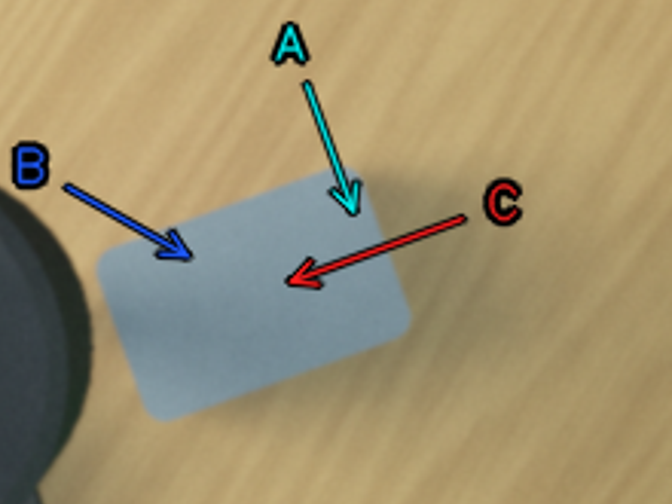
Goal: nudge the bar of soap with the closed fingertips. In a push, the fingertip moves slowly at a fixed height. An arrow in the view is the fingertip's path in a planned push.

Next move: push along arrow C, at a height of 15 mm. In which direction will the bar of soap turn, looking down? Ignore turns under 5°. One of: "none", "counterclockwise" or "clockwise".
none

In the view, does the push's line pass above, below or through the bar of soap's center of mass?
Through it

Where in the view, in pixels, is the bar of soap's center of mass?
(252, 292)

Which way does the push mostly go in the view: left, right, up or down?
left

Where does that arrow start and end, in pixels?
From (462, 218) to (291, 281)
